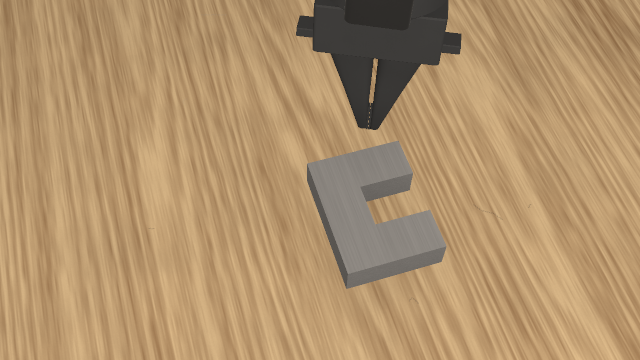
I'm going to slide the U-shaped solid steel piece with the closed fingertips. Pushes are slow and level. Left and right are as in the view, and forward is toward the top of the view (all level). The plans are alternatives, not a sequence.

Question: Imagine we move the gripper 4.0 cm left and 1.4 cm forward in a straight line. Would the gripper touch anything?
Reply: No

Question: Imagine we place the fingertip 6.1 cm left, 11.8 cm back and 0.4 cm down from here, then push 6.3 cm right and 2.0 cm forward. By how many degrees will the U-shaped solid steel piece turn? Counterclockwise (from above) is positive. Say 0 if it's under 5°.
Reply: 25

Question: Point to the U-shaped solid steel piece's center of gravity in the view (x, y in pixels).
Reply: (368, 213)

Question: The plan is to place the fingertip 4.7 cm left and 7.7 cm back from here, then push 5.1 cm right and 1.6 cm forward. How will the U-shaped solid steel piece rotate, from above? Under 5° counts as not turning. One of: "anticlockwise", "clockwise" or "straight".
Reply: straight

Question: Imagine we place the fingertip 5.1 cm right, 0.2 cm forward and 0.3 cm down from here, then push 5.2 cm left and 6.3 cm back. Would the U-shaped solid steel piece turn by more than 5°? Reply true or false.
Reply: true

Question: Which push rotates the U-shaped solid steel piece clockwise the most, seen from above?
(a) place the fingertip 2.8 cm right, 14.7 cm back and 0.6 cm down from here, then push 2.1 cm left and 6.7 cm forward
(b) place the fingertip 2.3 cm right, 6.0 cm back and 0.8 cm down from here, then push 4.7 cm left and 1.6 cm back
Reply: (b)

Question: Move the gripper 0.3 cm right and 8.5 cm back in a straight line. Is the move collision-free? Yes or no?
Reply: No

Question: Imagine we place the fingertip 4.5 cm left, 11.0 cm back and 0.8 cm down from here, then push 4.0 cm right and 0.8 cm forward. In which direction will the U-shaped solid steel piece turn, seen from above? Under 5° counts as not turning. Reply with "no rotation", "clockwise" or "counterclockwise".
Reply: counterclockwise

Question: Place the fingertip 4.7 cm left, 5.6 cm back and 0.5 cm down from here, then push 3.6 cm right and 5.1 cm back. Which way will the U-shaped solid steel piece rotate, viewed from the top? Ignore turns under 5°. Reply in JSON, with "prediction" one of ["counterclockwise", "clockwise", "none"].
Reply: {"prediction": "counterclockwise"}

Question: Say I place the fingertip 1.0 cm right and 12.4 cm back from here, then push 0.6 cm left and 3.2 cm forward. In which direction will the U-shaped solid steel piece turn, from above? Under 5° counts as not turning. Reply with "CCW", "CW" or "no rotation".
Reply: no rotation

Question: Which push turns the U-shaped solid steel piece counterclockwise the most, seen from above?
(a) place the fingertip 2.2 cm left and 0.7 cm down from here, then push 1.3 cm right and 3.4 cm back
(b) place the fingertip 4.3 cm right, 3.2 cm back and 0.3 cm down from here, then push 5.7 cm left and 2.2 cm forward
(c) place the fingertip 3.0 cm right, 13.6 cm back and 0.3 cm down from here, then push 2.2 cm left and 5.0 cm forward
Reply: (b)

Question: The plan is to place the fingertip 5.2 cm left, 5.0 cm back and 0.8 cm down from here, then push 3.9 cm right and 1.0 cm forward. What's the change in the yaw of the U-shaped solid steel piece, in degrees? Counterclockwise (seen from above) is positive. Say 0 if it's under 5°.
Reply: -30

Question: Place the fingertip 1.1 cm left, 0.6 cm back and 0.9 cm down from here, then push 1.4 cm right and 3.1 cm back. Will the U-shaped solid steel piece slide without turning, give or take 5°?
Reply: No.

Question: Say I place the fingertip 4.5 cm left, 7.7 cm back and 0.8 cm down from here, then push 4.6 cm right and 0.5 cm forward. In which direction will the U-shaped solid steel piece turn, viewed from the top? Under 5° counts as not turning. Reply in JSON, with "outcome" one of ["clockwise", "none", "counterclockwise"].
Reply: {"outcome": "counterclockwise"}

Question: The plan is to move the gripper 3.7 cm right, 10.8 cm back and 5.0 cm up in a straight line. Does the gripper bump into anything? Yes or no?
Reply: No

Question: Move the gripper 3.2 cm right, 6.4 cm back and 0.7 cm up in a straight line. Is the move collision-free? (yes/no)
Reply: no
